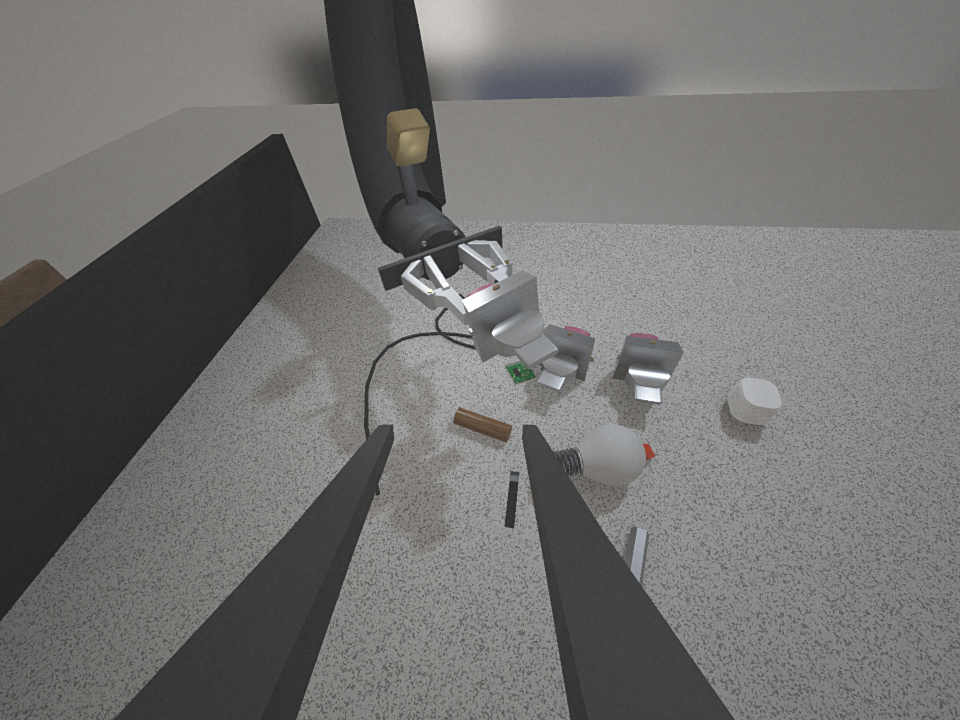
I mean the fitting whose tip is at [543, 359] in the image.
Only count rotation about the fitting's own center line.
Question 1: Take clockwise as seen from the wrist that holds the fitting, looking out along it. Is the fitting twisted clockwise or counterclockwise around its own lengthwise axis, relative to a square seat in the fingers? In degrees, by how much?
Clockwise, 6°
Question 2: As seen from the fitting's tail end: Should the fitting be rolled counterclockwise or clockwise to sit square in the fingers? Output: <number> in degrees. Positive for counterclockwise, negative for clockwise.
+6
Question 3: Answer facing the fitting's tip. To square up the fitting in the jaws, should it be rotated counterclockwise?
No
